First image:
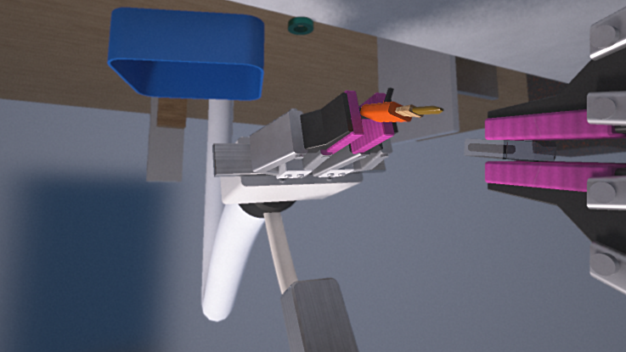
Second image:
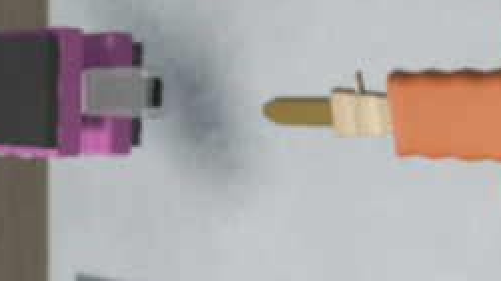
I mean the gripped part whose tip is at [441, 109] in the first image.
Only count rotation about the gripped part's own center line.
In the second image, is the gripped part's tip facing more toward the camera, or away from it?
Away
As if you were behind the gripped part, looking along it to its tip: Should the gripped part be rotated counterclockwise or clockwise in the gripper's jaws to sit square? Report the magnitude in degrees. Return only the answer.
17 degrees clockwise
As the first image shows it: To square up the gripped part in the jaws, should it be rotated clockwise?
No
